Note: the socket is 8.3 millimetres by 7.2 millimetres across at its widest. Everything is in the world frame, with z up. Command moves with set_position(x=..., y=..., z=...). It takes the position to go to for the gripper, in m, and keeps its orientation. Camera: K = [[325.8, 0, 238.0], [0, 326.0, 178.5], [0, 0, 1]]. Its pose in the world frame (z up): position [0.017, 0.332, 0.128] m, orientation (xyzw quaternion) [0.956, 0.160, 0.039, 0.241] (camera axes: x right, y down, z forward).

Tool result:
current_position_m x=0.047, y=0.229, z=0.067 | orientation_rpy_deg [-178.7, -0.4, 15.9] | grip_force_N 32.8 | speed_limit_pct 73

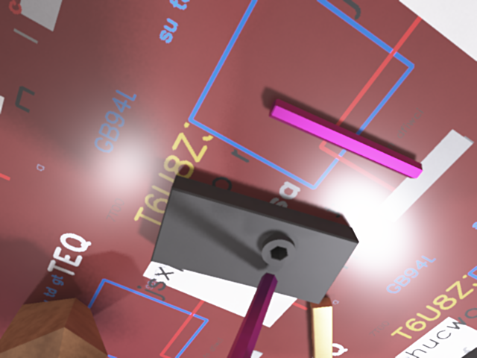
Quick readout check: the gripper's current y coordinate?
0.229 m
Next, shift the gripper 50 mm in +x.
set_position(x=0.097, y=0.229, z=0.067)
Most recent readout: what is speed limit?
73%
